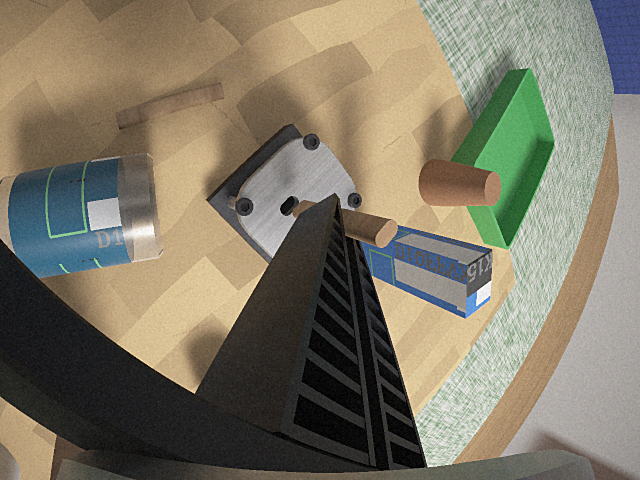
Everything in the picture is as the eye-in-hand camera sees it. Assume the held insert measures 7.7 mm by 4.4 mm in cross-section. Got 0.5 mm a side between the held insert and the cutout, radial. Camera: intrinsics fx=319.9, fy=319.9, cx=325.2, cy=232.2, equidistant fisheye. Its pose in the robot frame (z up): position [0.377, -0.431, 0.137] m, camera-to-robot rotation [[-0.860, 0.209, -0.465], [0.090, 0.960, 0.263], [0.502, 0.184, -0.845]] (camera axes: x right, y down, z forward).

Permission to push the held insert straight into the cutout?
Yes. It's lined up and straight, so slide it straight in.
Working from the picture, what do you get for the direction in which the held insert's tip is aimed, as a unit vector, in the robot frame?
[0.00, 0.00, -1.00]
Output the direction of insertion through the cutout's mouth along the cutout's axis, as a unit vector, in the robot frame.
[0.00, 0.00, -1.00]
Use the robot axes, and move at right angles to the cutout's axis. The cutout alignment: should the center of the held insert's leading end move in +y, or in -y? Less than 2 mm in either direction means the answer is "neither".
neither
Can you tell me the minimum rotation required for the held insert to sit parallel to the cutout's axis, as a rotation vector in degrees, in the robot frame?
[0, 0, 0]
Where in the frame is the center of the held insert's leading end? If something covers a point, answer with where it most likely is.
(301, 209)
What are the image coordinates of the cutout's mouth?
(289, 205)
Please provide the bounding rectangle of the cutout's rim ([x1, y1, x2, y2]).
[280, 195, 298, 215]
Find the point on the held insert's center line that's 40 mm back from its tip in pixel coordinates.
(370, 229)
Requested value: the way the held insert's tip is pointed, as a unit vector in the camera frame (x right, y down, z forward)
[-0.50, -0.19, 0.85]
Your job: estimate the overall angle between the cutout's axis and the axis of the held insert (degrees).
0.1°
